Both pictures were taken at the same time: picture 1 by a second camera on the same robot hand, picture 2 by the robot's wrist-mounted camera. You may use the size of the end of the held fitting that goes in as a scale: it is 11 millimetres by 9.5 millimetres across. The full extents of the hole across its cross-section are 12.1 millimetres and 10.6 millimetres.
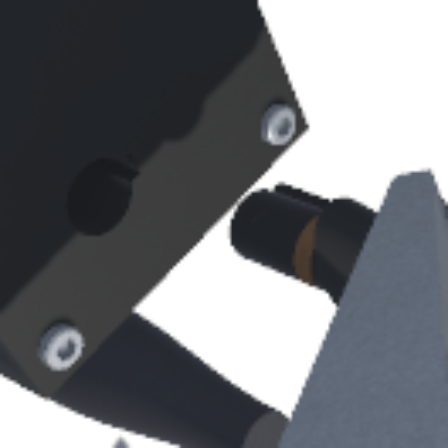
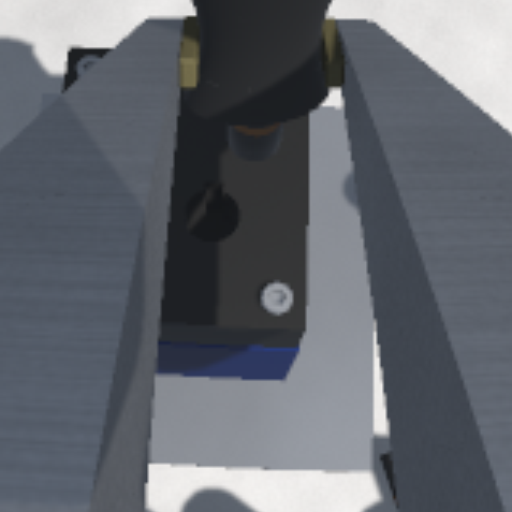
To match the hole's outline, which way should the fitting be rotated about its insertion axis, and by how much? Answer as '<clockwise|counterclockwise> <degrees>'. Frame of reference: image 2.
clockwise 7.7
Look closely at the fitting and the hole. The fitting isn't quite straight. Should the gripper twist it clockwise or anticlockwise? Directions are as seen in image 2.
clockwise
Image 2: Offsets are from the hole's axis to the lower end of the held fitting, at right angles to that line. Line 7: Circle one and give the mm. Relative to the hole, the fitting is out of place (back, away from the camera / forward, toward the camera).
Back, away from the camera, 8.9 mm
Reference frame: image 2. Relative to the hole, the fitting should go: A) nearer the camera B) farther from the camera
A
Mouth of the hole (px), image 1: [100, 197]
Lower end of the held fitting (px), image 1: [254, 222]
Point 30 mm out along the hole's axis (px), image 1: [268, 267]
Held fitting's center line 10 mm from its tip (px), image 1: [311, 245]
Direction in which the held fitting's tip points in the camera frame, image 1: [-0.79, -0.30, 0.54]
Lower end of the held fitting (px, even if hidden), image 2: [254, 137]
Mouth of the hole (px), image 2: [212, 215]
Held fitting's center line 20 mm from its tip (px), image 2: [257, 85]
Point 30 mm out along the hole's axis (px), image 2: [208, 154]
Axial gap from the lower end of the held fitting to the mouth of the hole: 16.3 mm
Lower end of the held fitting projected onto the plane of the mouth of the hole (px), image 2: [252, 171]
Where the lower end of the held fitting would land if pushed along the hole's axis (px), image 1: [168, 189]
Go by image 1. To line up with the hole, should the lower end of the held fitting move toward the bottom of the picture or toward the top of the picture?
Down
